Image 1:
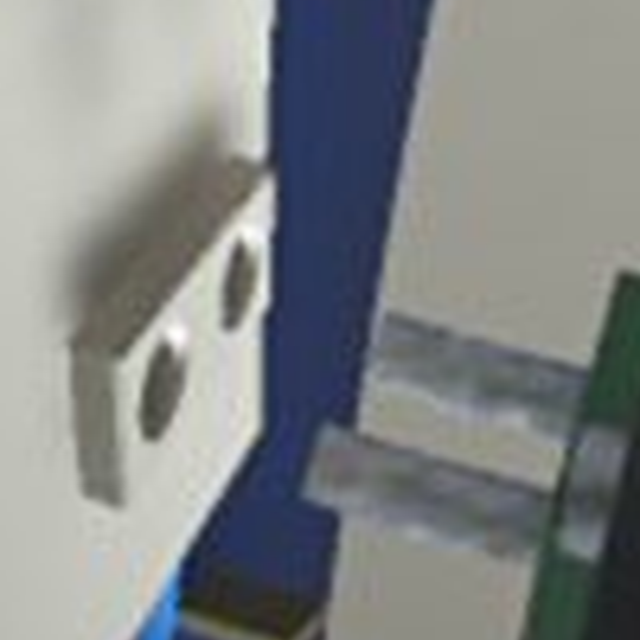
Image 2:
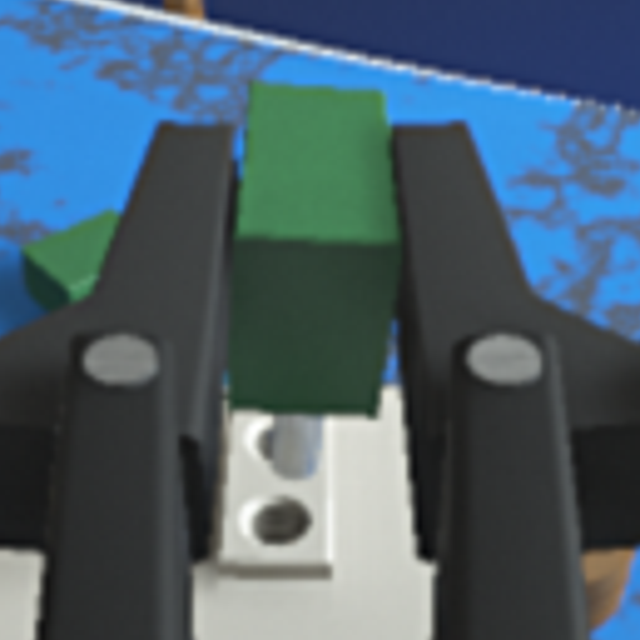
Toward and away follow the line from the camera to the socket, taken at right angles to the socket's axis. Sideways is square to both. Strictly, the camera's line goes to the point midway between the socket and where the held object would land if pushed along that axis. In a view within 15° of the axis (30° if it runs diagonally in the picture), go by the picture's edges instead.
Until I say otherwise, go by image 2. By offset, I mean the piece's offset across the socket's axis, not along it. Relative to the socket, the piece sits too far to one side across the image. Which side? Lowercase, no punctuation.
right
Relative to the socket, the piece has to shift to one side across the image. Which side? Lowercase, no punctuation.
left
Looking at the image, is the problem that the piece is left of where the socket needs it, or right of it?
It's right of it.
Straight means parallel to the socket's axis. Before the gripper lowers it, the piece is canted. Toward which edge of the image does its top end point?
Right
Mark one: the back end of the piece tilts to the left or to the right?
right
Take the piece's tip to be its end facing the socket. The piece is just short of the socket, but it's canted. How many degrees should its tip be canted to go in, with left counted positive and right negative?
-4°
